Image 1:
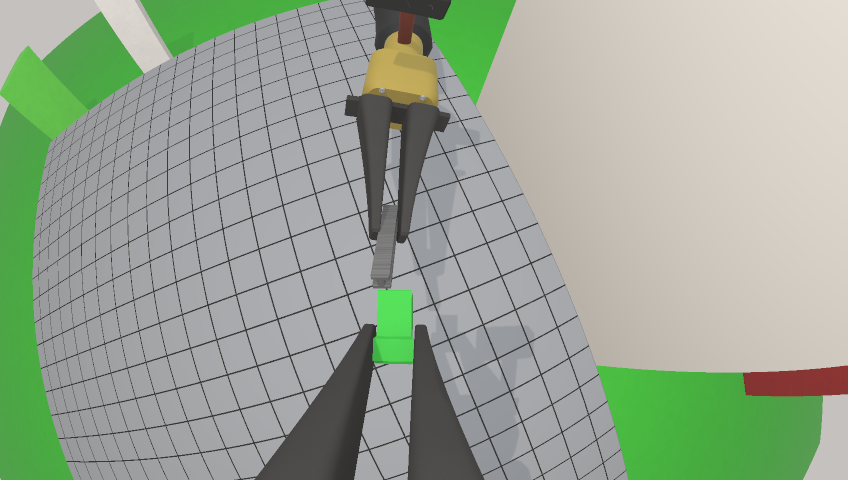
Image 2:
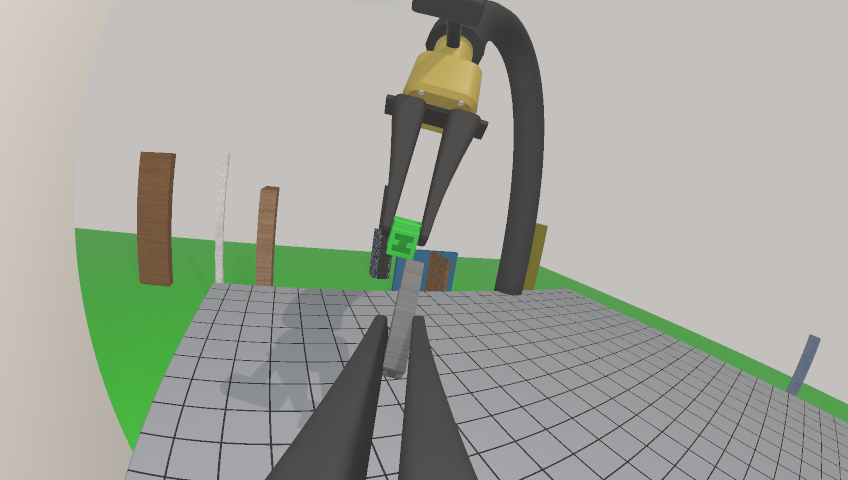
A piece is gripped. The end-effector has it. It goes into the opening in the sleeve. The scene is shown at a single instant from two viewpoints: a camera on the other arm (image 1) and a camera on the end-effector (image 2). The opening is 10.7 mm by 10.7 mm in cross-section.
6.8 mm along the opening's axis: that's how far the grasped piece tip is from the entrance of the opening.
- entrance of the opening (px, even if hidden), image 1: (396, 292)
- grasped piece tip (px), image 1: (380, 283)
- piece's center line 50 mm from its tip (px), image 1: (388, 226)
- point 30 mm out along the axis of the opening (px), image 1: (397, 237)
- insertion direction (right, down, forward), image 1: [0.00, 0.94, -0.33]
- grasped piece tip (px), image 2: (413, 265)
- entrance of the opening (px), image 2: (402, 244)
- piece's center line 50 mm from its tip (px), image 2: (398, 340)
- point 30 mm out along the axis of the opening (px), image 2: (399, 258)
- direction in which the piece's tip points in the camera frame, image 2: [0.12, -0.67, 0.73]
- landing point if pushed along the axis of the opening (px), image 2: (413, 262)
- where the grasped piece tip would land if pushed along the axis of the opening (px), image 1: (380, 295)
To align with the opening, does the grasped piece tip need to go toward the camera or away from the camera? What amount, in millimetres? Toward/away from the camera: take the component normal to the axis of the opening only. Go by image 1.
toward, 10 mm
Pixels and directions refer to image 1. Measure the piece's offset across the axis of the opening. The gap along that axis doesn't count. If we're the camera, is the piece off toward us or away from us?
away from us
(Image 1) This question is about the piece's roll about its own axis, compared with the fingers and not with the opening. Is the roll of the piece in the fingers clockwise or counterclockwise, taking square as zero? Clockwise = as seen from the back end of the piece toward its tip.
clockwise
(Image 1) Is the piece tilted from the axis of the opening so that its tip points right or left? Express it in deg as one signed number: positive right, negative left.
-4
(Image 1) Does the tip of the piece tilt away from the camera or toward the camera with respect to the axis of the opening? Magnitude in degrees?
toward, 30 degrees
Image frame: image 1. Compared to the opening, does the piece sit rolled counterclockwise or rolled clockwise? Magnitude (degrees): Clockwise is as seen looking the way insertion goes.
clockwise, 1 degree
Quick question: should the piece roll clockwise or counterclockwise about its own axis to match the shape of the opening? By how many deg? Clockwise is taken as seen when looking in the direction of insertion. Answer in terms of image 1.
counterclockwise, 1 degree
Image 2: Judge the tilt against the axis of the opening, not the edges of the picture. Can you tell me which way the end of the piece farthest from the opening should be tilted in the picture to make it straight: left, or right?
Right
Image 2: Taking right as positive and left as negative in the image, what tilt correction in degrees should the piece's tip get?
-4°
